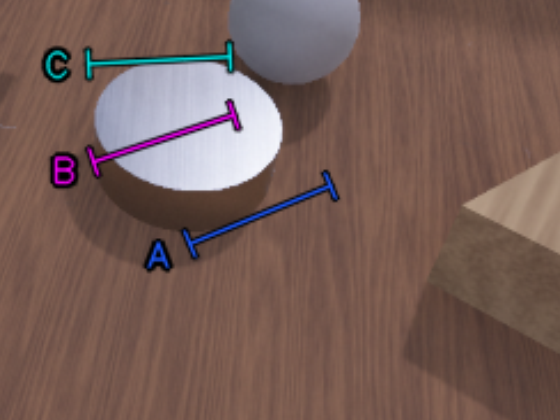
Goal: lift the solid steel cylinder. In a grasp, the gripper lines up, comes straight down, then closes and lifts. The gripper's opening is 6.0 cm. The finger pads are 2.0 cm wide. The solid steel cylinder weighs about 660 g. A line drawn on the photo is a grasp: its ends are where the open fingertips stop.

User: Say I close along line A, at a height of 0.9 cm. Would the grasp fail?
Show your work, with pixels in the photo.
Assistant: Open fingertips: [189, 243] and [330, 185]
Way in: clear.
The fingers overlap it by 1.3 cm from their tips.
They only catch its edge, so the first finger pushes it aside.
Answer: Yes
